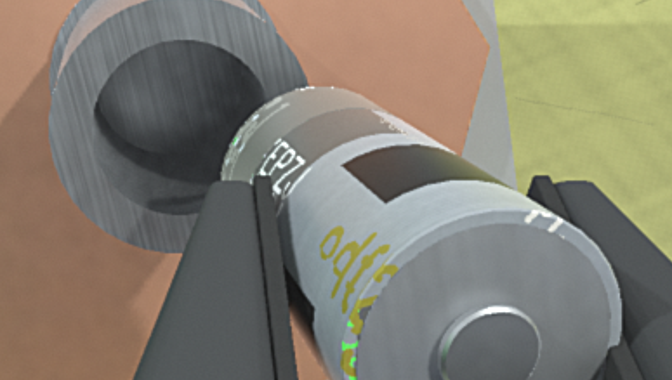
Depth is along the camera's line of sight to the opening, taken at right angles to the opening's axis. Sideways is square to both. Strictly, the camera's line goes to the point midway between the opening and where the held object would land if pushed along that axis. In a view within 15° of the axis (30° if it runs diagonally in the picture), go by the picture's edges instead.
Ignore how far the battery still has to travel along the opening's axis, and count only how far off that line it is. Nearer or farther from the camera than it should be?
farther
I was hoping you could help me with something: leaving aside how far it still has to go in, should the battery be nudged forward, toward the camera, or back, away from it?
forward
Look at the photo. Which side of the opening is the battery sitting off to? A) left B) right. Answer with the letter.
B
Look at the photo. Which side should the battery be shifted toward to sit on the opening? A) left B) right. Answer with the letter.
A
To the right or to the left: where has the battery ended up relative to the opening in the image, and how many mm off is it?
To the right, 13.5 mm
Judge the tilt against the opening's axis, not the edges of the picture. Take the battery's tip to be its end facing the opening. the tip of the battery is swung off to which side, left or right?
left
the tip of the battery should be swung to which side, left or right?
right
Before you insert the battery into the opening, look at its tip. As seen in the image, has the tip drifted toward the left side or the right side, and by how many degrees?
The left side, 5 degrees
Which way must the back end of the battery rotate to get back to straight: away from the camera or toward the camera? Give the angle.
Toward the camera, 3°
